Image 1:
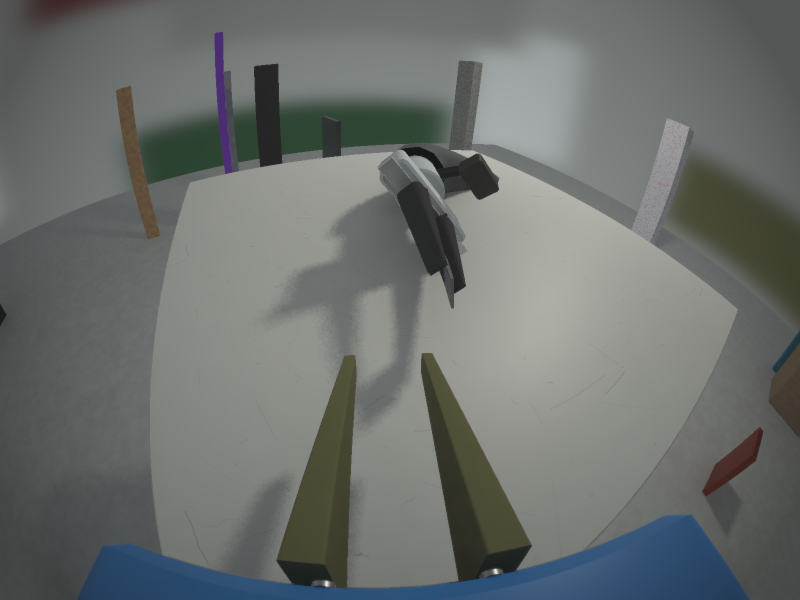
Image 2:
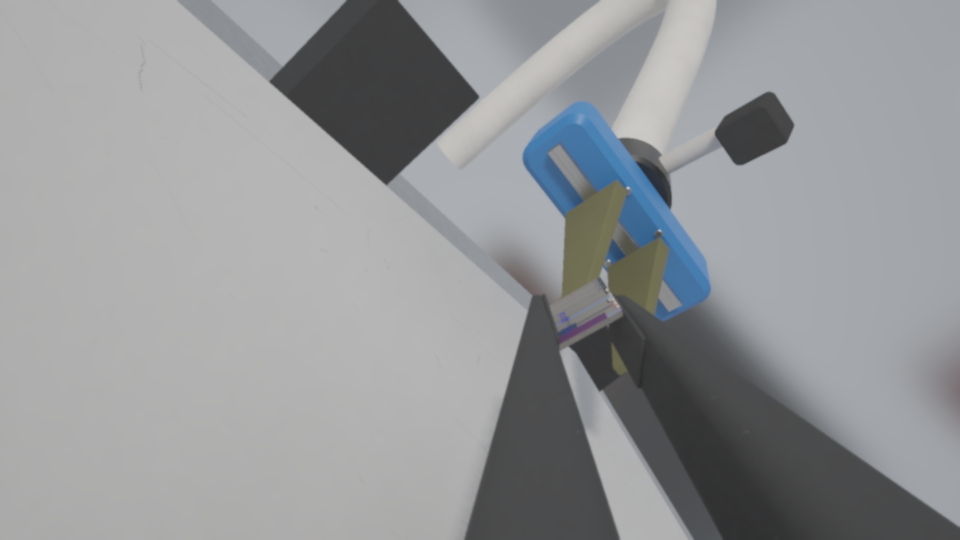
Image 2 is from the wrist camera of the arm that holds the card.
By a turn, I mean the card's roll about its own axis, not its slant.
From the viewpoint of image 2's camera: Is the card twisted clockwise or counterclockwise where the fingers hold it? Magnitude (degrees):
Counterclockwise, 32°
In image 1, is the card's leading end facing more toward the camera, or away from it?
Toward
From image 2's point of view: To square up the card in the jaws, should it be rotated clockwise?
Yes
